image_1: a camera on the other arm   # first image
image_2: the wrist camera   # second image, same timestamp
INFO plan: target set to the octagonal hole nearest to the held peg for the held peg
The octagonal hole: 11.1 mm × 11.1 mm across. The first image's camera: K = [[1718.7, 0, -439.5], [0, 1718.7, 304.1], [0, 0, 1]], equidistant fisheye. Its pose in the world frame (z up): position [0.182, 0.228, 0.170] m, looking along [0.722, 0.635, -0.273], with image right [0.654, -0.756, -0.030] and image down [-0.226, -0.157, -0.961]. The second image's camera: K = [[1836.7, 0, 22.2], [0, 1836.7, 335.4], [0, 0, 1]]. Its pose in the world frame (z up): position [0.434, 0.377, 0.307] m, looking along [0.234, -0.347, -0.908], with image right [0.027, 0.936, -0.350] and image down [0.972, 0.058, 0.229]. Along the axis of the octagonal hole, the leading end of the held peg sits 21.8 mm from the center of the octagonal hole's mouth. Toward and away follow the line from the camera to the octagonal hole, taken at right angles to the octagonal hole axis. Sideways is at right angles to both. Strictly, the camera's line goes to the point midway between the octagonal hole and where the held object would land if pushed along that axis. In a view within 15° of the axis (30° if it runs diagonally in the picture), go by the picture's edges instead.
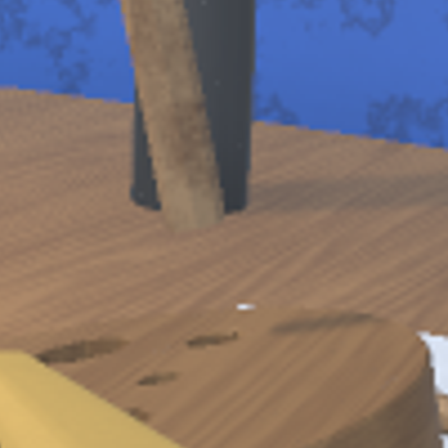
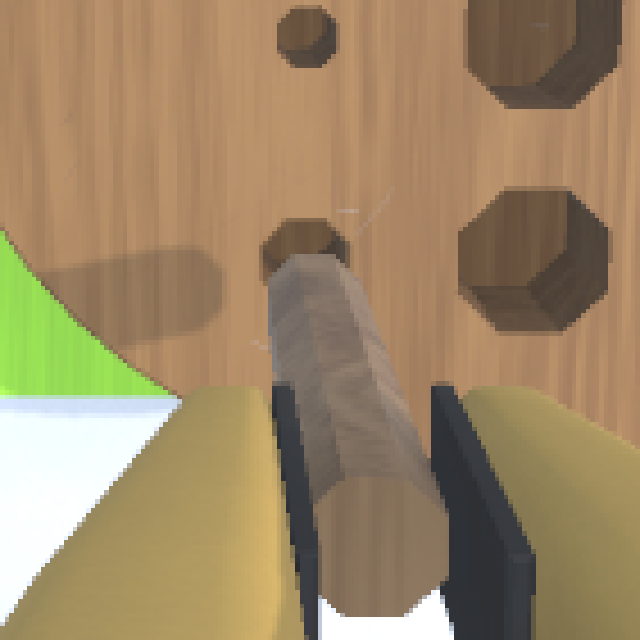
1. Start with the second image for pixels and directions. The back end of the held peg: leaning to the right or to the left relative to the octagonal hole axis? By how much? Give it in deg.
0.1° left
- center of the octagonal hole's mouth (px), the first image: (215, 338)
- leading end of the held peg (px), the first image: (195, 225)
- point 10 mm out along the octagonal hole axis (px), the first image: (206, 286)
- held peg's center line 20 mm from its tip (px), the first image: (175, 119)
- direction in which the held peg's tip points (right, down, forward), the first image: [0.22, 0.97, 0.10]
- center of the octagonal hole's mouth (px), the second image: (304, 263)
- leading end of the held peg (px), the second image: (313, 299)
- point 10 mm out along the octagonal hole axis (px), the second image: (308, 279)
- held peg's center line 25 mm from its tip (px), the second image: (326, 351)
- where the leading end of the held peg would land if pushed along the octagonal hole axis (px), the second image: (304, 263)
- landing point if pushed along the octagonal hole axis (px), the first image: (215, 338)
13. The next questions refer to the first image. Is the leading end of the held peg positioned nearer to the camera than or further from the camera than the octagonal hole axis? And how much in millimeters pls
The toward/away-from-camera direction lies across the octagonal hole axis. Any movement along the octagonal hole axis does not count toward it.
0.0 mm
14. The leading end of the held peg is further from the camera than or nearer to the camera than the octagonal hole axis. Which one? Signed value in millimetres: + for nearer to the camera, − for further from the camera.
0.0
